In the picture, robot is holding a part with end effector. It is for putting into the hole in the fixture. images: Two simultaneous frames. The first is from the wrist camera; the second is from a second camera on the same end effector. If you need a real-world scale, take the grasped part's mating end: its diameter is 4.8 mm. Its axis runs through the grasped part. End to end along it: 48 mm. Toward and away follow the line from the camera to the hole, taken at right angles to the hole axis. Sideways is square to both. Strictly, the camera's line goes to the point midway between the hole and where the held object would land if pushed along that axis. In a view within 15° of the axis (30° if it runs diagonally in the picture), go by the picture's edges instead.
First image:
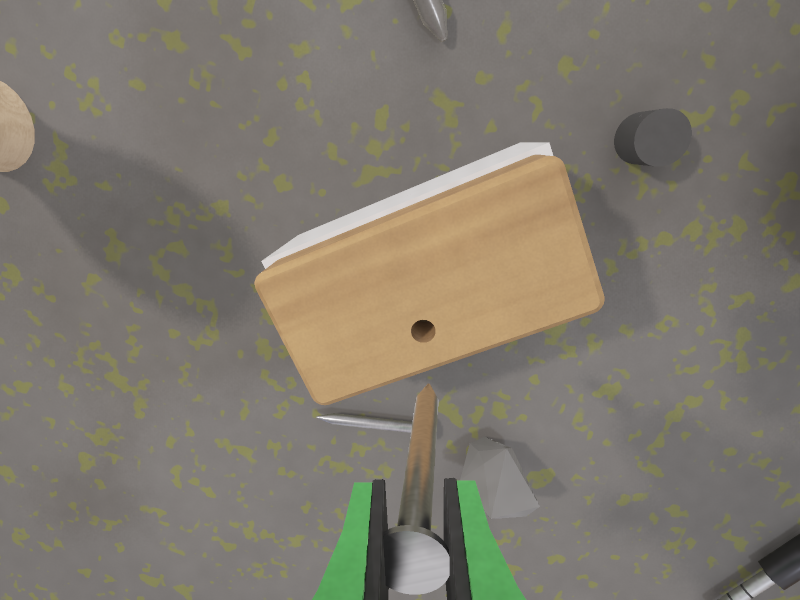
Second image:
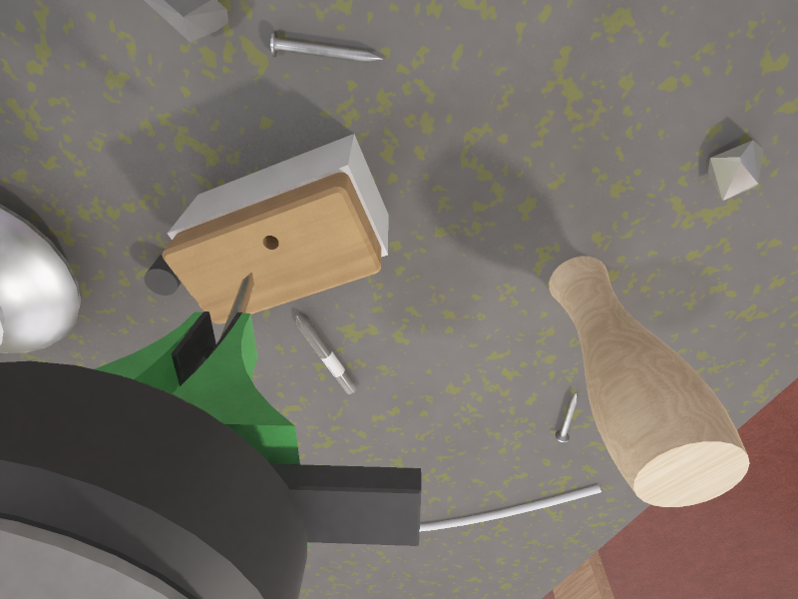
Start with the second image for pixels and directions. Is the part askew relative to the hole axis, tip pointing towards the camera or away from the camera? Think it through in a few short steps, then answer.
If it were straight, the part would be seen about 36° from end-on
It's seen about 34° from end-on
Its back end leans 36 - 34 = 2° towards the camera, so its tip points away from the camera
=> Away
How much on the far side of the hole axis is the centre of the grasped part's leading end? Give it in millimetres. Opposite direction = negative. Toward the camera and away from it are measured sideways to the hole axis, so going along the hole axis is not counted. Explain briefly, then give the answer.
The second image: tip at (251, 273), hole at (270, 242)
The first image: tip at (428, 384), hole at (423, 331)
Let g be the gap along the axis, d the offset away from the second image's camera, and s the offset to the right in the second image
s ≈ -2.3 mm
In the second image it looks 13.5 mm out along the axis: 0.53 g + 0.85 d + 0.01 s = 13.5
In the first image it looks 11.9 mm out along the axis: 0.37 g - 0.84 d - 0.4 s = 11.9
Solving: g = 27.2 mm, d = -1.1 mm
=> -1.1
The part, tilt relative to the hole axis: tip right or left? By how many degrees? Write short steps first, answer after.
Tip at (251, 273)
20 mm back along its center line: (240, 304)
If it were straight, that would be at (237, 304)
The difference has a component of 2.4 px right
At about 3.04 px/mm, that's 2.4 / 3.04 = 0.8 mm
Its back end leans asin(0.8 / 20) = 2° that way, so its tip points left
=> 2° left
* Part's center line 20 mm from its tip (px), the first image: (423, 436)
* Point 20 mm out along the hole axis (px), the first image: (422, 362)
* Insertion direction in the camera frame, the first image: [0.06, -0.31, 0.95]
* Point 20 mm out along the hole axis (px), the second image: (260, 267)
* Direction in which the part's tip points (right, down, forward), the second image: [-0.06, -0.58, 0.81]
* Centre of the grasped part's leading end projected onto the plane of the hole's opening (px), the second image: (266, 238)
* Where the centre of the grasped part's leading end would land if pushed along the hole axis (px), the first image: (428, 337)
